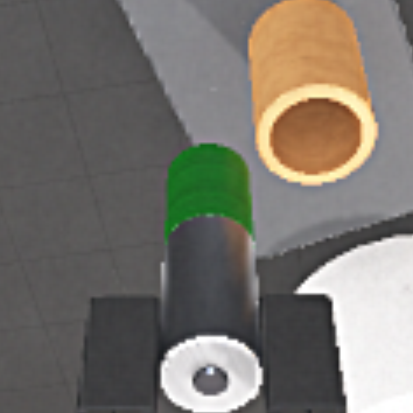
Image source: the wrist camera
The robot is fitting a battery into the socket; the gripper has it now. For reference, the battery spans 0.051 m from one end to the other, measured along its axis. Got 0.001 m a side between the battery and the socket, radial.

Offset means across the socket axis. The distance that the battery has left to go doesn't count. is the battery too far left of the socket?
yes
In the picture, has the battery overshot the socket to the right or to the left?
It has overshot to the left.
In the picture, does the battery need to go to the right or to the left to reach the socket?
It needs to go to the right.
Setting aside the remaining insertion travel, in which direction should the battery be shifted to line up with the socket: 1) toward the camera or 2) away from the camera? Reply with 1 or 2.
1
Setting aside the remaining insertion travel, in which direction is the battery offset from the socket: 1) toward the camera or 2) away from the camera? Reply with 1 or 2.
2
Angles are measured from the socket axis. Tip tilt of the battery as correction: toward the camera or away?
As correction, the tip should be tilted 4° toward the camera.
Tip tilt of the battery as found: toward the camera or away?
As found, the tip is tilted 4° away from the camera.
